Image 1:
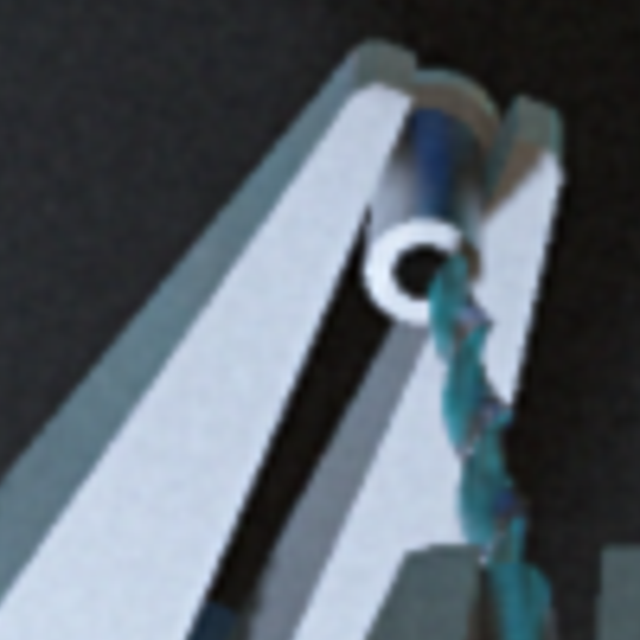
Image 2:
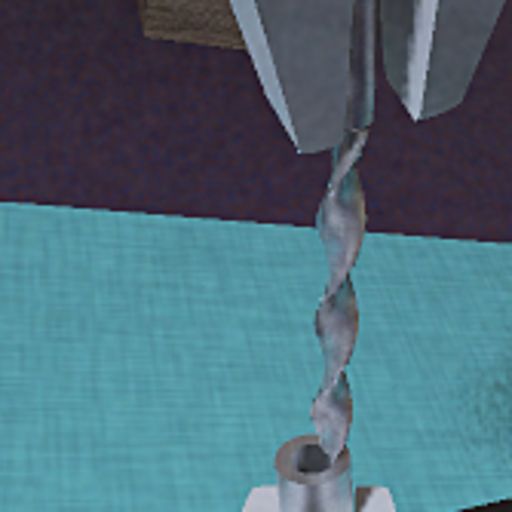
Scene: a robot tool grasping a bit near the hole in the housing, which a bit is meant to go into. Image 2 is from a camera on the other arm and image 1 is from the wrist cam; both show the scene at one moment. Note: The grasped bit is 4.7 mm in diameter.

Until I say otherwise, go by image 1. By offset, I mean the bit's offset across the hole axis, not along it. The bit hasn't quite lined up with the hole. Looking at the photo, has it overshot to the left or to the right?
It has overshot to the right.
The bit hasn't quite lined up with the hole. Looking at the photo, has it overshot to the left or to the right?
It has overshot to the right.
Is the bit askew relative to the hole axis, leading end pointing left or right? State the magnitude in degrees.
left, 5.3 degrees
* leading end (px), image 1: (454, 281)
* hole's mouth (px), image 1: (425, 272)
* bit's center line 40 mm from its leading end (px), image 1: (511, 605)
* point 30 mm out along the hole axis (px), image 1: (417, 504)
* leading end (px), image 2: (329, 444)
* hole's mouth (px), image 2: (312, 458)
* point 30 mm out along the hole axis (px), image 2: (294, 228)
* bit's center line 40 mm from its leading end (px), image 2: (347, 105)
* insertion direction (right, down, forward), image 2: [0.00, 0.71, 0.71]
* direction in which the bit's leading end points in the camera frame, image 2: [-0.08, 0.73, 0.68]
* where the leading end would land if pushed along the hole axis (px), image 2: (330, 453)
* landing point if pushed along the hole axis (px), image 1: (454, 272)
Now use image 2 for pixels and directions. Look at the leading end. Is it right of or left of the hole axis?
right
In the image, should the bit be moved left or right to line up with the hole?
Left
